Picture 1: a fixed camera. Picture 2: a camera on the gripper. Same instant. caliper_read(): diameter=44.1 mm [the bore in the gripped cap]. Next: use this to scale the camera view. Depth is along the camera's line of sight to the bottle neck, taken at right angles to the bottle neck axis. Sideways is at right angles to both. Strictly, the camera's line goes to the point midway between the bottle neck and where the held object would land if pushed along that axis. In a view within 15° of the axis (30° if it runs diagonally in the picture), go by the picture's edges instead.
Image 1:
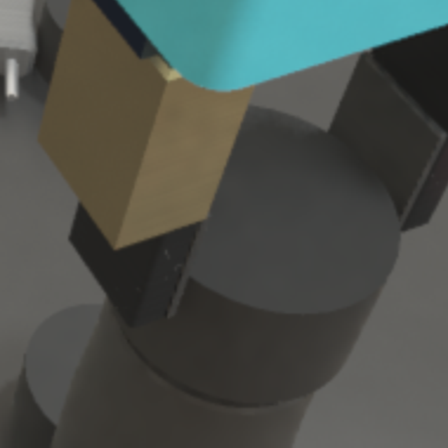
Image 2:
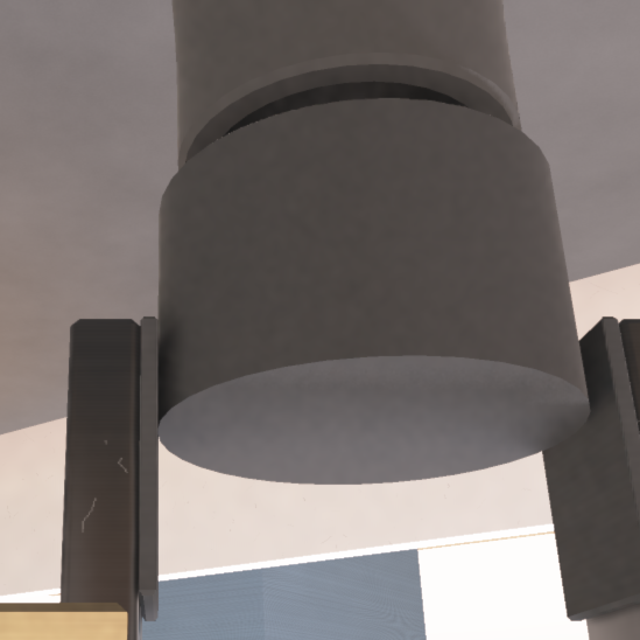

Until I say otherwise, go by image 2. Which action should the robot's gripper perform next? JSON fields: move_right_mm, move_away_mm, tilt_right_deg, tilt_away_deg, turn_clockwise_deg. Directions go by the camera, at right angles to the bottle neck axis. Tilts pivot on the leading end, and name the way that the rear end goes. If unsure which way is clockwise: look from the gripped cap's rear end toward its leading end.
{"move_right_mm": 0.0, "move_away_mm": 0.0, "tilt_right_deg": 0, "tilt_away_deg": 0, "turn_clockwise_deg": 0}
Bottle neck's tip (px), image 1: (219, 314)
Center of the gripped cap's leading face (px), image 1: (227, 294)
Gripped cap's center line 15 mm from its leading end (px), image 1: (245, 248)
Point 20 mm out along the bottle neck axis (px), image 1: (244, 253)
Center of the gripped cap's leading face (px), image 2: (349, 213)
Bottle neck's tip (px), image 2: (345, 168)
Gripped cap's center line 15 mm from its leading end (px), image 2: (357, 321)
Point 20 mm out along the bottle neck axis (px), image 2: (356, 309)
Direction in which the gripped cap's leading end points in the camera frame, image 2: [0.01, -0.93, 0.38]
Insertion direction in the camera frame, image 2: [0.00, -0.93, 0.38]
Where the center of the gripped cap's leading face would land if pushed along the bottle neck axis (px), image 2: (345, 168)
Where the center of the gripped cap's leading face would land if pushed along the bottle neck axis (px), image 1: (219, 314)
